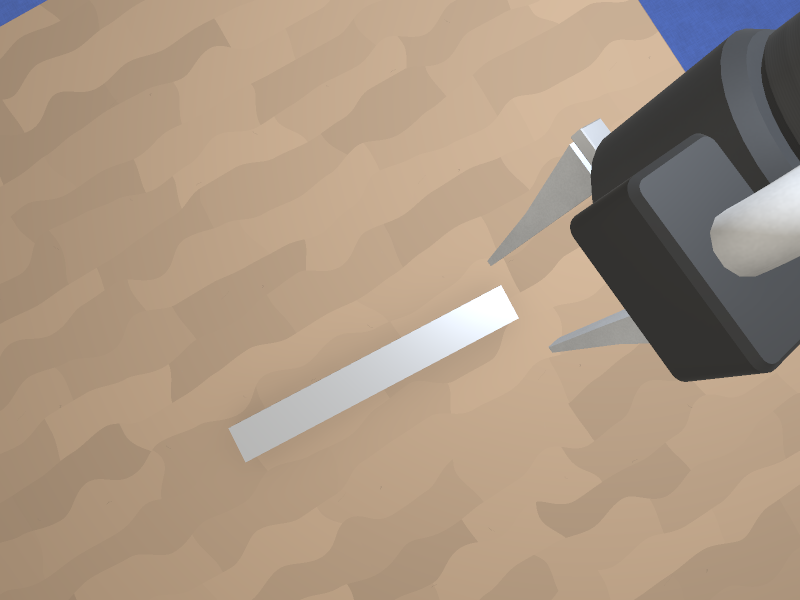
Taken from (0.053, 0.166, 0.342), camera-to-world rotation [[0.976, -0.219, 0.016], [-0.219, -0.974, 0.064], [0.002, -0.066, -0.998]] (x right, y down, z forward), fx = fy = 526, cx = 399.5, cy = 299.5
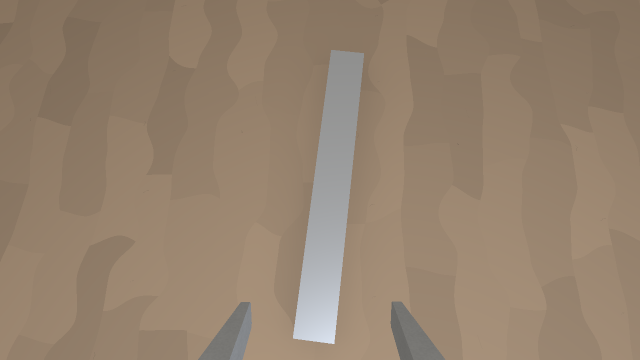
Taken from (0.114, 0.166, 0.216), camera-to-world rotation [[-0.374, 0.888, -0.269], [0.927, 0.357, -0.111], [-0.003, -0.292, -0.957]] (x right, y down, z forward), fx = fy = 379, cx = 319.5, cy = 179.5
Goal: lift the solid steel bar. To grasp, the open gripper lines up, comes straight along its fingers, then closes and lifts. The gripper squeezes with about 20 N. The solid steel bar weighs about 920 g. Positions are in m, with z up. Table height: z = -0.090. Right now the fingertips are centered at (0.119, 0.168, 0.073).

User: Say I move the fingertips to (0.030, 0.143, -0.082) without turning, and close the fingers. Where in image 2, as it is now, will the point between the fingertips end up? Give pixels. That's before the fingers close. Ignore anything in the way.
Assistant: (333, 185)

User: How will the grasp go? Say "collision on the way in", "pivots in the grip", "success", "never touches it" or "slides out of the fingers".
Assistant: success

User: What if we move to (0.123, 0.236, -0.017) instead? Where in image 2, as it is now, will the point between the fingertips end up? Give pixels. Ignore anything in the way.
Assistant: (431, 359)

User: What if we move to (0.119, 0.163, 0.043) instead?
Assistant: (310, 305)

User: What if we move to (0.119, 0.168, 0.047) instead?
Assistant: (321, 310)

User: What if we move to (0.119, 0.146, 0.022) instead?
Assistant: (280, 291)
